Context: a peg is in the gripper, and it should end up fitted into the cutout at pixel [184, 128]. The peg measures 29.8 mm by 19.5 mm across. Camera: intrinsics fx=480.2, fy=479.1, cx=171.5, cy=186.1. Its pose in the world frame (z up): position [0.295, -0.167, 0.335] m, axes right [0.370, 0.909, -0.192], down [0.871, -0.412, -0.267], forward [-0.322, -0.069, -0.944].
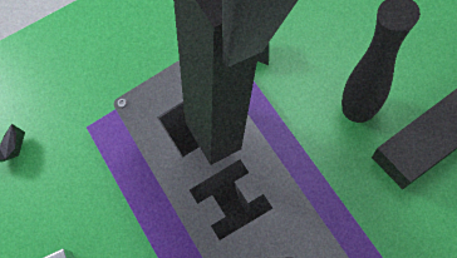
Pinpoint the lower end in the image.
[212, 135]
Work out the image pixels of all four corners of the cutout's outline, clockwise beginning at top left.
[158, 117], [186, 100], [211, 138], [182, 156]
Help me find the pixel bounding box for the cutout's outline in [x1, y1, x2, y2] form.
[158, 100, 211, 156]
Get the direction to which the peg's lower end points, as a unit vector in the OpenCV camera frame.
[0.07, 0.31, 0.95]
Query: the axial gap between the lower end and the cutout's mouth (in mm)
14.3 mm
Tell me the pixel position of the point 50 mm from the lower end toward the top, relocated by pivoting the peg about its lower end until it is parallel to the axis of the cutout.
[200, 96]
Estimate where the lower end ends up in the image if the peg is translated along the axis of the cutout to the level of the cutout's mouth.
[215, 144]
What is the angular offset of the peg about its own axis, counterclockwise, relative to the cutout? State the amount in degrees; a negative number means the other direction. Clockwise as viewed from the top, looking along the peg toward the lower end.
-1.6
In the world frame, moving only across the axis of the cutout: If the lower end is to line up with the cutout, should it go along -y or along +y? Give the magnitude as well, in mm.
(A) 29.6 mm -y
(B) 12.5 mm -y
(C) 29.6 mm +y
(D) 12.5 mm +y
B
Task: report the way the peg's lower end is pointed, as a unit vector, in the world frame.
[-0.01, -0.13, -0.99]
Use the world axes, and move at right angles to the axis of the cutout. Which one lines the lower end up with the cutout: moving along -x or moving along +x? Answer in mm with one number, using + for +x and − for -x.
-18.2
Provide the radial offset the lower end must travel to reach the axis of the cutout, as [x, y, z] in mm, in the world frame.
[-18.2, -12.5, 0.0]
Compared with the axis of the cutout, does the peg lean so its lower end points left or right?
Left
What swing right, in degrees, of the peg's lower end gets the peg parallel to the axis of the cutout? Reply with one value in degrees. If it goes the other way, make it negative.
+7.5
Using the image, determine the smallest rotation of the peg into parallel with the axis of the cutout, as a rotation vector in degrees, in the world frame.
[7, -1, 0]
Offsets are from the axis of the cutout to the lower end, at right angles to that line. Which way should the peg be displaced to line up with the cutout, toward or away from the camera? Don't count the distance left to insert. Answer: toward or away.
away
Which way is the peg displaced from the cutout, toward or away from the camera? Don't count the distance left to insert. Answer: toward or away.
toward
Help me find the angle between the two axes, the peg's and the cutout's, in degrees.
7.5°
